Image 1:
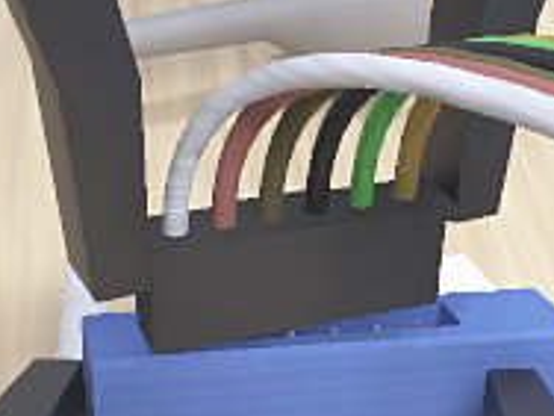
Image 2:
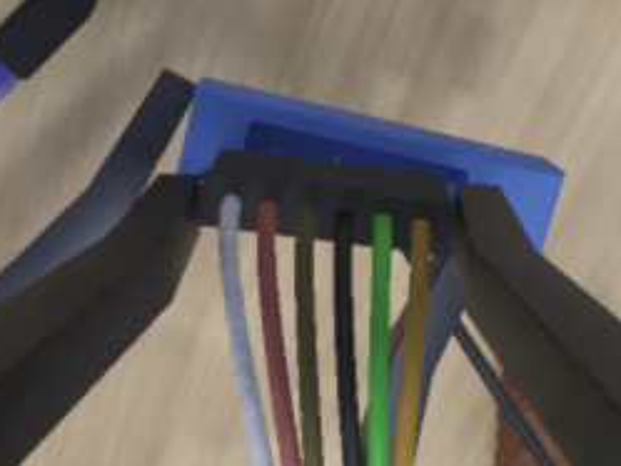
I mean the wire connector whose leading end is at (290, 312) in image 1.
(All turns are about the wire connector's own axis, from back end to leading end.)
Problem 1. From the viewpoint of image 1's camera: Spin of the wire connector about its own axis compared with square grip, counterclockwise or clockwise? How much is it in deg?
5 degrees clockwise

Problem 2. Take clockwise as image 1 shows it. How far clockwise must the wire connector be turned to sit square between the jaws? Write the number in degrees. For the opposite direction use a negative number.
-5

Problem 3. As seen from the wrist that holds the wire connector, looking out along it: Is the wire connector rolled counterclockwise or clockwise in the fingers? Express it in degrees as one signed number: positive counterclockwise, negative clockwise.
-5

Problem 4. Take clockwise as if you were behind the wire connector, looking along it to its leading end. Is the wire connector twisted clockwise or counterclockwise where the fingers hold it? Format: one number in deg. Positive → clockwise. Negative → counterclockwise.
5
